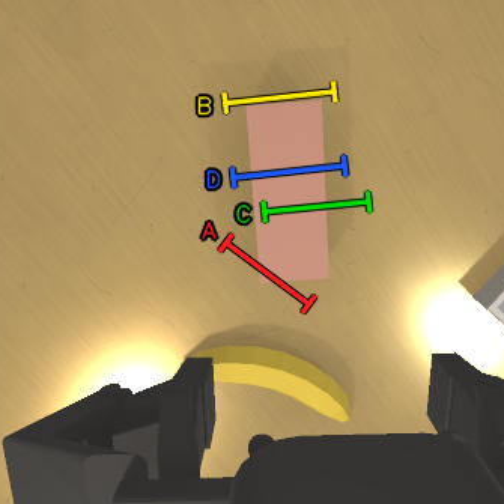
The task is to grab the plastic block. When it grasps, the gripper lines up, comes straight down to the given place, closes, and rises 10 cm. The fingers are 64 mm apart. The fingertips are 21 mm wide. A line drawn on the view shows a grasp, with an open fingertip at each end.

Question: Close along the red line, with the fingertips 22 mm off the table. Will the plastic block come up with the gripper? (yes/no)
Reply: no
